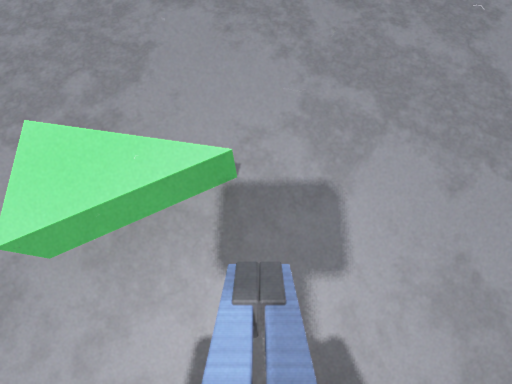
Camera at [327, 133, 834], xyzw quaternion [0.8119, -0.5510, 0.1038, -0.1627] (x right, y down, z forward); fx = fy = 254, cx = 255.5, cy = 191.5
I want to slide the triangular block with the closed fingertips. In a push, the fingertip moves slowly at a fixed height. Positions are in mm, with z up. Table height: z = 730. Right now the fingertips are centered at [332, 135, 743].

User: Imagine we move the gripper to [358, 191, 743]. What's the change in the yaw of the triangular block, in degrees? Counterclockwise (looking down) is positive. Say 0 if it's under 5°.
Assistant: 29

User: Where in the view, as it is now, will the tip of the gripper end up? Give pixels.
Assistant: [154, 163]
